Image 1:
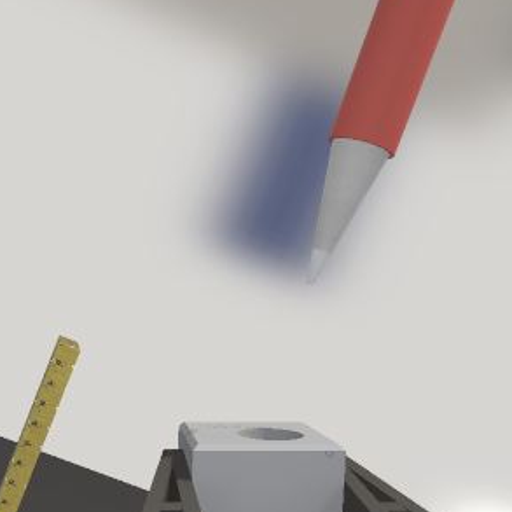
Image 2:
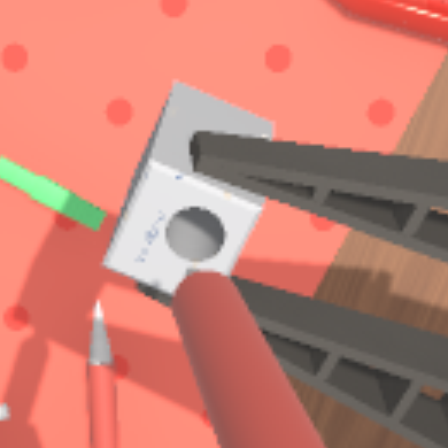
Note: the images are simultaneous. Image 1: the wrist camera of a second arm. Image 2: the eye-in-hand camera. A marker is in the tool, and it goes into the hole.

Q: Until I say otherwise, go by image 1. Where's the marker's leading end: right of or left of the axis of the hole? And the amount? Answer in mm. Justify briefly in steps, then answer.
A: Leading end at (309, 284), hole at (269, 434)
Gap along the axis ≈ 28.9 mm
Pushed straight in, it lands at (302, 433)
Its miss has a component of 32.9 px right
Scale that way ≈ 5.24 px/mm
Offset = 32.9 / 5.24 = 6.3 mm
Answer: right, 6.3 mm
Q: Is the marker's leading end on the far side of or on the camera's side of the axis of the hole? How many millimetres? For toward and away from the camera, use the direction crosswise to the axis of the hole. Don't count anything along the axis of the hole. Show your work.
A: Image 1: leading end at (309, 284), hole at (269, 434)
Image 2: leading end at (190, 269), hole at (195, 234)
Let g be the gap along the axis, d the offset away from image 1's camera, and s the offset to the right in image 1
s ≈ 6.3 mm
In image 1 it looks 28.9 mm out along the axis: 0.98 g + 0.18 d = 28.9
In image 2 it looks 0.5 mm across the axis (right is positive): -0.89 d + 0.45 s = 0.5
Solving: g = 29.0 mm, d = 2.6 mm
Answer: far side, 2.6 mm
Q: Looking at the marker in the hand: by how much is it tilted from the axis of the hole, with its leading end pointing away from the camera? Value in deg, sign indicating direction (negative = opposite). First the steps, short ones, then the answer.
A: If it were straight, the marker would be seen about 92° from end-on
It's seen about 91° from end-on
Its back end leans 92 - 91 = 1° towards the camera, so its leading end points away from the camera
Answer: 1
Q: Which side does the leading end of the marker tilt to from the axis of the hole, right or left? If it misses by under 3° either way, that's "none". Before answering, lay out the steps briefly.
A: Leading end at (309, 284)
30 mm back along its center line: (370, 122)
If it were straight, that would be at (317, 118)
The difference has a component of 53.2 px right
At about 5.79 px/mm, that's 53.2 / 5.79 = 9.2 mm
Its back end leans asin(9.2 / 30) = 18° that way, so its leading end points left
Answer: left
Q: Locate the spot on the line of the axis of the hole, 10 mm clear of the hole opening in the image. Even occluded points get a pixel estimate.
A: (271, 383)
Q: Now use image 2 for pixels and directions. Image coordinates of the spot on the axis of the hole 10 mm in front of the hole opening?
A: (190, 255)
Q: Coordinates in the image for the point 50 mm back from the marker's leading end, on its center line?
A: (223, 344)
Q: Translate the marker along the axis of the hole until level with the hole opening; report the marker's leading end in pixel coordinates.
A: (204, 206)
